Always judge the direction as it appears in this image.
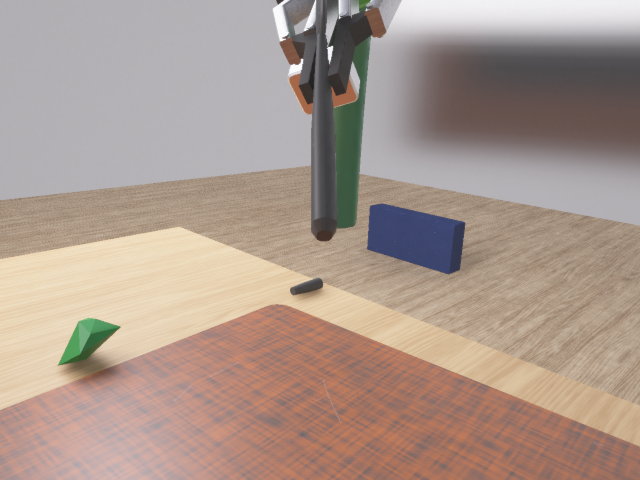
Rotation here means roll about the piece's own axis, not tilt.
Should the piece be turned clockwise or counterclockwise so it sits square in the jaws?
counterclockwise
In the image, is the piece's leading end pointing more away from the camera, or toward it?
toward
